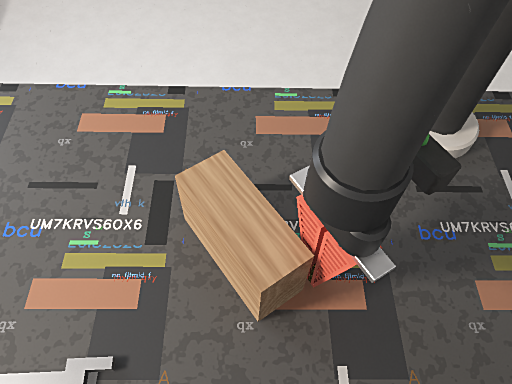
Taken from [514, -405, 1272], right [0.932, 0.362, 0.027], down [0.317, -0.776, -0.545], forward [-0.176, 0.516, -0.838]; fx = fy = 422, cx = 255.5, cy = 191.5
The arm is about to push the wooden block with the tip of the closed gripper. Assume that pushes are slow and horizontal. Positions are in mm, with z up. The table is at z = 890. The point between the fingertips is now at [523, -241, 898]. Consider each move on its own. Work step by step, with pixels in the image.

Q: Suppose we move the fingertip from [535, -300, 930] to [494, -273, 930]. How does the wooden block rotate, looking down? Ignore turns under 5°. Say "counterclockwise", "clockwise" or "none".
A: Center of mass: [240, 234]
Path: [316, 332] to [278, 283]
The line of the push goes through the center of mass.
That leaves almost no lever to turn it.
Answer: none

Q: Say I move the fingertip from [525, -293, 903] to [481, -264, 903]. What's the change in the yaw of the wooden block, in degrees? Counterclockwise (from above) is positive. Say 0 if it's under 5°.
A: Center of mass: [240, 234]
Path: [303, 327] to [267, 280]
Looking along the push, its line passes 1 mm right of the center of mass.
That leaves almost no lever to turn it.
Answer: 0

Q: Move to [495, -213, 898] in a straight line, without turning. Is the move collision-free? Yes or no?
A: Path of the gripper's tip: [316, 277] to [298, 241]
Height above the table: 8 mm to 8 mm
Nothing is in the way.
Answer: Yes

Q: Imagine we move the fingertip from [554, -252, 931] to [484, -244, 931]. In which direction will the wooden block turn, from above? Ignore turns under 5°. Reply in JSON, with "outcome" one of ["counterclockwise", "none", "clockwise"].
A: Center of mass: [240, 234]
Path: [353, 286] to [279, 249]
Looking along the push, its line passes 2 mm right of the center of mass.
The fingertip meets that side 64° from head-on, so it slides along it, and the force ends up left of the center of mass.
That turns it clockwise.
Answer: {"outcome": "clockwise"}

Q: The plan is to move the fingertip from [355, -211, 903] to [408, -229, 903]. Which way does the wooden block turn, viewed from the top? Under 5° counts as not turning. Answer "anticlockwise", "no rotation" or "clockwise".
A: Center of mass: [240, 234]
Path: [171, 192] to [210, 222]
The line of the push goes through the center of mass.
That leaves almost no lever to turn it.
Answer: no rotation

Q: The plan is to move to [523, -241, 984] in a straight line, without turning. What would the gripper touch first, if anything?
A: Path of the gripper's tip: [316, 277] to [333, 234]
Height above the table: 8 mm to 94 mm
Nothing is in the way.
Answer: Nothing
